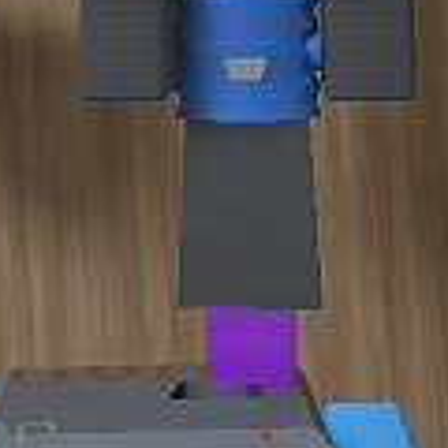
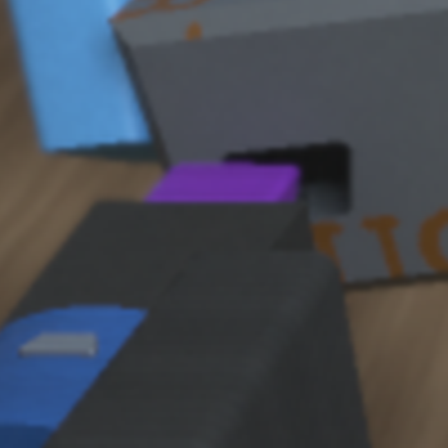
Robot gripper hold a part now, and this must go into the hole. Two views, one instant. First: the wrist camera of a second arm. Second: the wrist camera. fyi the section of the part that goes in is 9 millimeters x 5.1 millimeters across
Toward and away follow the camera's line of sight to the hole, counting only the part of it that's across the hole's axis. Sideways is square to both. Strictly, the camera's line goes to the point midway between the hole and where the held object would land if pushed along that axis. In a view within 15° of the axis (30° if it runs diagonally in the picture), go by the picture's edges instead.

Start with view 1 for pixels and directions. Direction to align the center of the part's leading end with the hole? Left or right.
Left

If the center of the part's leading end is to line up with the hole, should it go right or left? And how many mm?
Left, 4 mm

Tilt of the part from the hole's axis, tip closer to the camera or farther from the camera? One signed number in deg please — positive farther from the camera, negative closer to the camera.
0
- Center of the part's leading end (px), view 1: (252, 375)
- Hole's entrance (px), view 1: (217, 388)
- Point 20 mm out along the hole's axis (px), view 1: (214, 181)
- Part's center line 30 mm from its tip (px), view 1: (247, 69)
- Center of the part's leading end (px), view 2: (242, 196)
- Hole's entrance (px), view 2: (294, 183)
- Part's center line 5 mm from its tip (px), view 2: (219, 225)
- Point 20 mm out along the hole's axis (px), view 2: (201, 309)
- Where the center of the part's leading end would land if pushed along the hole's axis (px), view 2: (247, 189)
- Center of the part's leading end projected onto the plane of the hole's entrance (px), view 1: (252, 387)
